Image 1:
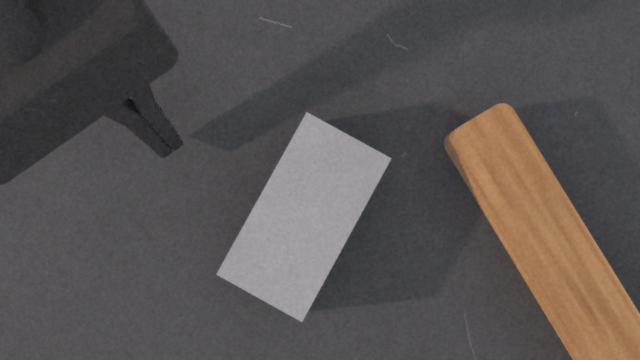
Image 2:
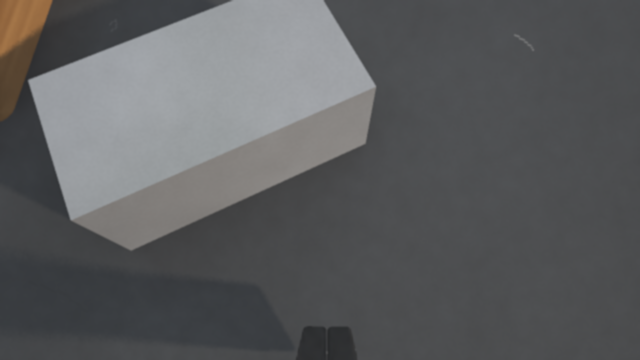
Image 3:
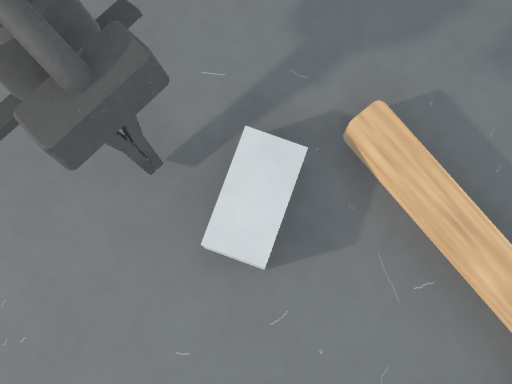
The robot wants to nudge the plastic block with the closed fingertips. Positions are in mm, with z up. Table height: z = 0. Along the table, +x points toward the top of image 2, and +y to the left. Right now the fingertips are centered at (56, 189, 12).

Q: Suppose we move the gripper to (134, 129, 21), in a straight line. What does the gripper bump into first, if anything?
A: Nothing

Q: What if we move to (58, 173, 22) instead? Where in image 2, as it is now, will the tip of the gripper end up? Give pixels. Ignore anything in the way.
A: (400, 345)

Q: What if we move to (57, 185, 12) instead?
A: (343, 351)

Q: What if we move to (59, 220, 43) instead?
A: (153, 338)

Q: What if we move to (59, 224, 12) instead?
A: (180, 341)
